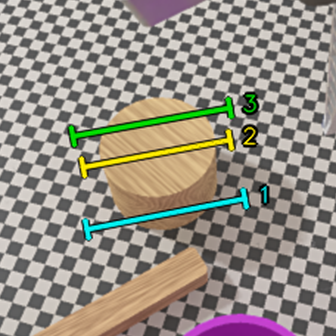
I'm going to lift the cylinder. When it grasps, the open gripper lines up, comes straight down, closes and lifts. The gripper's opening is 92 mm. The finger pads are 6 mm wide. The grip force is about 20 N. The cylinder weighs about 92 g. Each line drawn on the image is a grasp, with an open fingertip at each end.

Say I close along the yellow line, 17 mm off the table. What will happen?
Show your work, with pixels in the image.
Open fingertips: [83, 167] and [230, 140]
Way in: clear.
The fingers overlap it by 26 mm from their tips.
Width at the pads: 64 mm
Once gripped, the pads press on it about 10° from head-on.
Weight: about 92 g
Center of mass: [160, 163], 10 mm horizontally from the middle of where it's gripped
The pads can hold that.
Answer: It's held firmly, and lifts cleanly.
